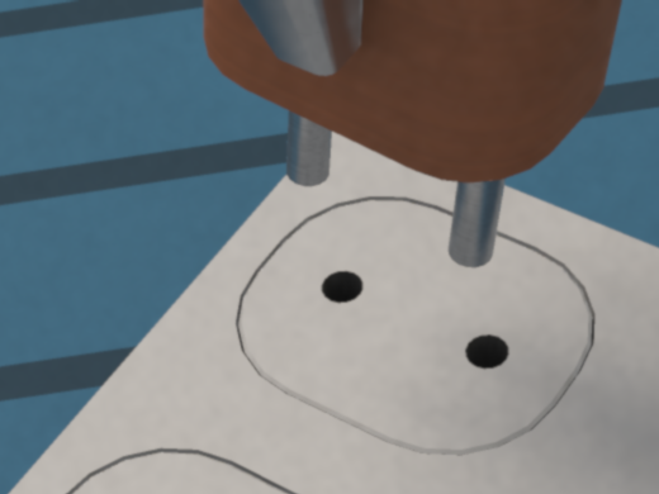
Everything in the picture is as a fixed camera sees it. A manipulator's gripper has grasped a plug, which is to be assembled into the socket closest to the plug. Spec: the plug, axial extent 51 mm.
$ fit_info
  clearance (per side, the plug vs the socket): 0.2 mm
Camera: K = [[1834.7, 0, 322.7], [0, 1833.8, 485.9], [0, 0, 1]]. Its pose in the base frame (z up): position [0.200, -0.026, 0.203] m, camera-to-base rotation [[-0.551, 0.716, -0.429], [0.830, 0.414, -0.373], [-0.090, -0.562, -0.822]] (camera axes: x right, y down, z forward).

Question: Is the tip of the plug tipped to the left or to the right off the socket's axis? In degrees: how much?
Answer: left, 7.9°
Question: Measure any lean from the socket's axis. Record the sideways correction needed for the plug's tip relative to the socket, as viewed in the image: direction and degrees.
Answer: Right, 7.9°
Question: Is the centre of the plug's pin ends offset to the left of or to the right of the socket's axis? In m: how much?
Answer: left, 0.0018 m
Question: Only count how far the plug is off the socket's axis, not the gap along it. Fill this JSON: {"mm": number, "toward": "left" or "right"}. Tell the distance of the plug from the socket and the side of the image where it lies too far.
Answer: {"mm": 1.8, "toward": "left"}
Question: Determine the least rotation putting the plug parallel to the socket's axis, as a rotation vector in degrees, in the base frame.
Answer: [5, 7, 0]
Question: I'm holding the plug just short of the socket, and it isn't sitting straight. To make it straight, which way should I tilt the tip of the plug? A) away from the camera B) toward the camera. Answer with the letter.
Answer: A
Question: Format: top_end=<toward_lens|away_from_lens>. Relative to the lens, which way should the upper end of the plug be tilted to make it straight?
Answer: top_end=toward_lens
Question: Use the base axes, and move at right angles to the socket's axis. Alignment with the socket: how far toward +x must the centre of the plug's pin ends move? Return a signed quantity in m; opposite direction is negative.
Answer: -0.0062
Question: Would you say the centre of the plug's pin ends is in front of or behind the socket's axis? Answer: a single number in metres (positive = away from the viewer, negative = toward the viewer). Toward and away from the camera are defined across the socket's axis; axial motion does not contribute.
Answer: -0.0064
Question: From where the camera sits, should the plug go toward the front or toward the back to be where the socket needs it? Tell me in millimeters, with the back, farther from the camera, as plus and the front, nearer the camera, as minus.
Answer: +6.4 mm
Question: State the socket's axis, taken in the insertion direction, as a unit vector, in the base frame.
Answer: [0.00, 0.00, -1.00]
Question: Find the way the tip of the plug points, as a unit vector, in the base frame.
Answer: [0.12, -0.08, -0.99]
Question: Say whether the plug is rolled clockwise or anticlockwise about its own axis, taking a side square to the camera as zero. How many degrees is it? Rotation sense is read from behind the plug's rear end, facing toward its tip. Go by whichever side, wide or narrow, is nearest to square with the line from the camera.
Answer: clockwise, 28.4°
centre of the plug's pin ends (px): (387, 214)
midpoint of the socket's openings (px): (413, 318)
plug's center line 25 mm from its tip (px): (408, 7)
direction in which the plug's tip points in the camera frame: [-0.05, 0.61, 0.79]
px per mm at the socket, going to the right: 9.0
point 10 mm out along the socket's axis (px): (408, 259)
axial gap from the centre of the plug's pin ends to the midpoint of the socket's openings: 0.0241 m
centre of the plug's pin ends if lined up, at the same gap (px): (401, 166)
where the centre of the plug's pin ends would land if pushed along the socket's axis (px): (400, 365)
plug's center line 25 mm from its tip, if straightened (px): (370, 19)
